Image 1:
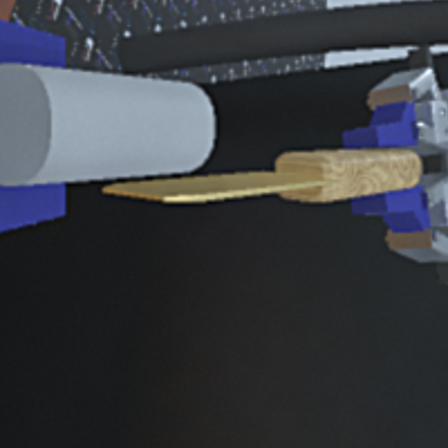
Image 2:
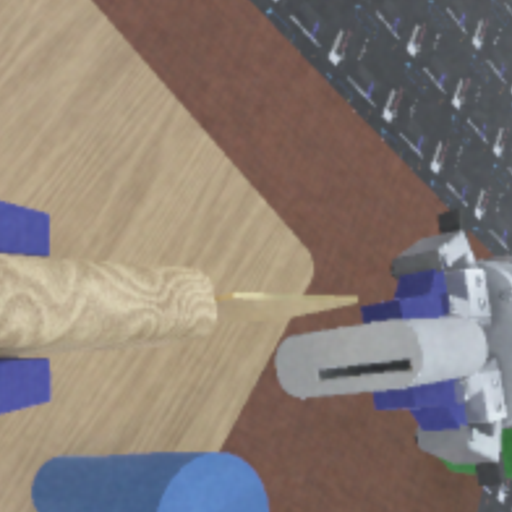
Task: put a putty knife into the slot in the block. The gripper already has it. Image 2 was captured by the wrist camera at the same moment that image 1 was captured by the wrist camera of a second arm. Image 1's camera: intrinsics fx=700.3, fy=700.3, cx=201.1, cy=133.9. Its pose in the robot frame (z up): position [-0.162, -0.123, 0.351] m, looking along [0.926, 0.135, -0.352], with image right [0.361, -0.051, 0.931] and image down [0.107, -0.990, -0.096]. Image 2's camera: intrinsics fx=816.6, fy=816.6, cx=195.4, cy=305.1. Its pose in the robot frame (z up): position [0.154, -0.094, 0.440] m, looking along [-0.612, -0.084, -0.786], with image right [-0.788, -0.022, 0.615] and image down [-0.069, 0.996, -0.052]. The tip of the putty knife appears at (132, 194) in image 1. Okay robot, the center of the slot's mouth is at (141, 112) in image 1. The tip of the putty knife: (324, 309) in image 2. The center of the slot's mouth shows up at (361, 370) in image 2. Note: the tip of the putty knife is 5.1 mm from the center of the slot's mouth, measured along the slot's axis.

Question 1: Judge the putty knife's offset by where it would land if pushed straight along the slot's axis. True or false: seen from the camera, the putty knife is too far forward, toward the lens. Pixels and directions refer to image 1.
False
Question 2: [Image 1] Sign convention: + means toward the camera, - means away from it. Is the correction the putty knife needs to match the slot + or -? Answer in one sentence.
The correction is +.
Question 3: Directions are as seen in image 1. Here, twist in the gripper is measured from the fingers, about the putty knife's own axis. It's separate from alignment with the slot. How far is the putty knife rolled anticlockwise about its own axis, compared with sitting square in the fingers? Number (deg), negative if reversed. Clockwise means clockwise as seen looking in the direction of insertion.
11
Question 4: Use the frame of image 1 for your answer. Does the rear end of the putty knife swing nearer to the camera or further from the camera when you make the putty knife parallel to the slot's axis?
further
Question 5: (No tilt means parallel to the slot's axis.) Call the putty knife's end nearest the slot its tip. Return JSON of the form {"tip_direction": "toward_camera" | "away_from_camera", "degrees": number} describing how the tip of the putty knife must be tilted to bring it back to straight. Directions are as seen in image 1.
{"tip_direction": "toward_camera", "degrees": 7}
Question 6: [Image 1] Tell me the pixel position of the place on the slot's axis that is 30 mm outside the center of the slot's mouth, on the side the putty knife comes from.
(212, 115)
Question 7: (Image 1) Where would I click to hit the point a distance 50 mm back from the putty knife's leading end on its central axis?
(257, 181)
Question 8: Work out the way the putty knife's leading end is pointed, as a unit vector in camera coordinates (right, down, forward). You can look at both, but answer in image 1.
[-0.63, 0.01, -0.77]
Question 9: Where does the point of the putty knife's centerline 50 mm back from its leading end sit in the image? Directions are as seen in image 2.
(234, 308)
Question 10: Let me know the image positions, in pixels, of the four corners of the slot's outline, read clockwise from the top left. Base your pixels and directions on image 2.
(317, 370), (408, 359), (410, 370), (318, 380)
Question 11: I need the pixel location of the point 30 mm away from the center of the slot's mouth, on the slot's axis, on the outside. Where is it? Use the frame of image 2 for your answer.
(304, 378)
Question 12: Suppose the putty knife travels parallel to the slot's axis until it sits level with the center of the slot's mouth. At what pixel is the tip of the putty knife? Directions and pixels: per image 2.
(333, 308)
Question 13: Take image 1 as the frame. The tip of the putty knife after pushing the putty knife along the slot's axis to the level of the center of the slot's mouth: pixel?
(118, 195)
